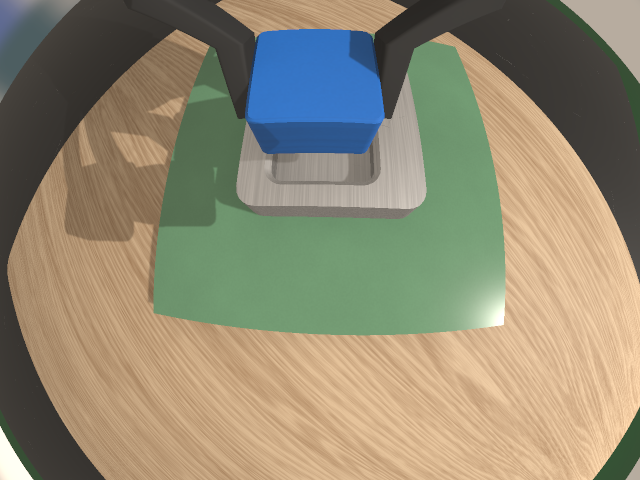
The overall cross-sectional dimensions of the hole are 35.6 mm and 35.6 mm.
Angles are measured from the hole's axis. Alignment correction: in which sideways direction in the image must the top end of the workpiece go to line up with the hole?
Left
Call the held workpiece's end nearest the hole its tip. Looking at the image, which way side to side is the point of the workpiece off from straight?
Left
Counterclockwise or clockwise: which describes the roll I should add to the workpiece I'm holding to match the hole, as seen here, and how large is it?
Clockwise, 2°.
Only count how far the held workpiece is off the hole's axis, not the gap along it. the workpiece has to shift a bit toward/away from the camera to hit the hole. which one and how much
toward, 1.1 mm
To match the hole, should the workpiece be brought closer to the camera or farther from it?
Closer
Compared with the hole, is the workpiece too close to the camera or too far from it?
Too far
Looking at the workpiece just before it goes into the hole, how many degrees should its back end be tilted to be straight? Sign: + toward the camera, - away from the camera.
-7°
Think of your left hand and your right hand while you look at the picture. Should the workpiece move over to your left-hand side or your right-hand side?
It should move over to the right-hand side.
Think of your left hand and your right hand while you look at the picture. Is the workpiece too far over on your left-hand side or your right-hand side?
It's too far over on the left-hand side.
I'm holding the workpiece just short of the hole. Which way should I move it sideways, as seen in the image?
Right.
